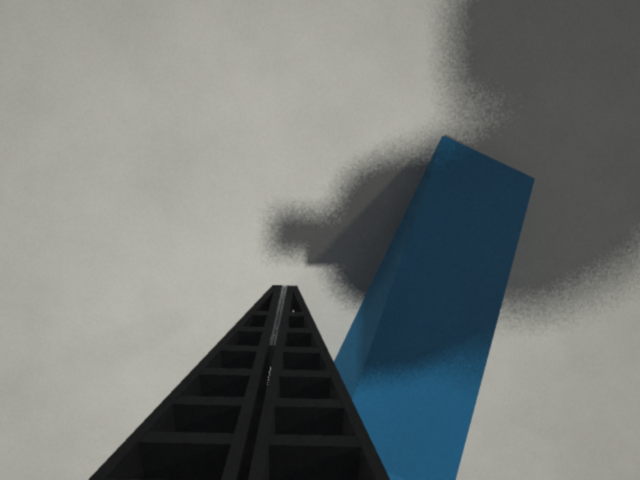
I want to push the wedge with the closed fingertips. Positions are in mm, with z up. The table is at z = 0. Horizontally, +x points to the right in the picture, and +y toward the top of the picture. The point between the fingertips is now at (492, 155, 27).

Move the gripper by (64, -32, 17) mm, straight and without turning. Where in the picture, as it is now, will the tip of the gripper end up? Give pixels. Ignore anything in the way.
(485, 409)

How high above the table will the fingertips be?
44 mm

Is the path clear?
No
